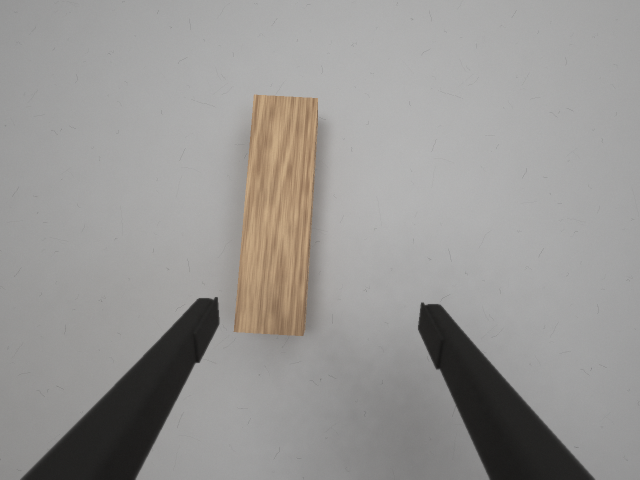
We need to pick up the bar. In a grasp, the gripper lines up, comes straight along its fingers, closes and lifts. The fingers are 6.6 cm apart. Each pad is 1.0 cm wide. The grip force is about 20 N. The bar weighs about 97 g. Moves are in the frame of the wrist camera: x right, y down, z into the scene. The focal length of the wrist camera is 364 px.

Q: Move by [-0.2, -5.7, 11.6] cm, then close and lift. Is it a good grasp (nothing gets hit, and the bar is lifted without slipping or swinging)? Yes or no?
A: No

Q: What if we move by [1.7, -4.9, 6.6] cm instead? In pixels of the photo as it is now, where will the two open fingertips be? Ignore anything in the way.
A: [289, 189] and [418, 192]

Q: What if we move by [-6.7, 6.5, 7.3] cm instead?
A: [129, 407] and [254, 410]

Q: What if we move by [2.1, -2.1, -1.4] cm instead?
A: [279, 246] and [506, 252]

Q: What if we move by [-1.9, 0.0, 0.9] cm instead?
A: [173, 304] and [359, 309]
